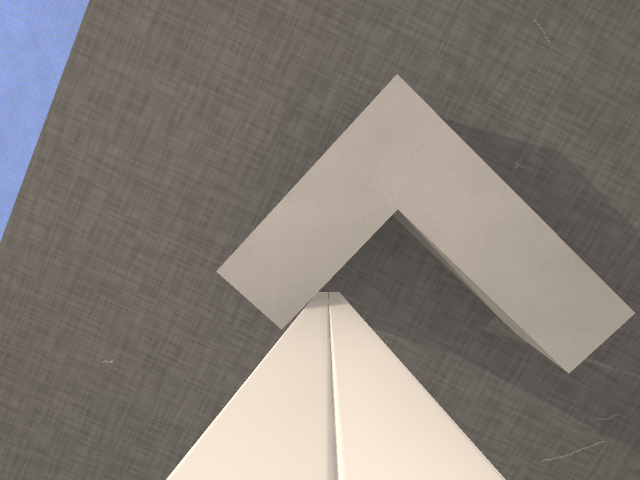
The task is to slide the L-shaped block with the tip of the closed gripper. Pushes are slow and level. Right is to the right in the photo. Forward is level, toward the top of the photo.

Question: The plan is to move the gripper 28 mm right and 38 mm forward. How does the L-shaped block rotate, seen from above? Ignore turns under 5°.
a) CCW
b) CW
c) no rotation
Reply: b

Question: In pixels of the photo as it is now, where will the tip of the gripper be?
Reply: (403, 197)

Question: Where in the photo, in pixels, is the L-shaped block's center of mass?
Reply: (413, 229)

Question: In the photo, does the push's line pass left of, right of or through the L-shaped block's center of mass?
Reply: Left of it
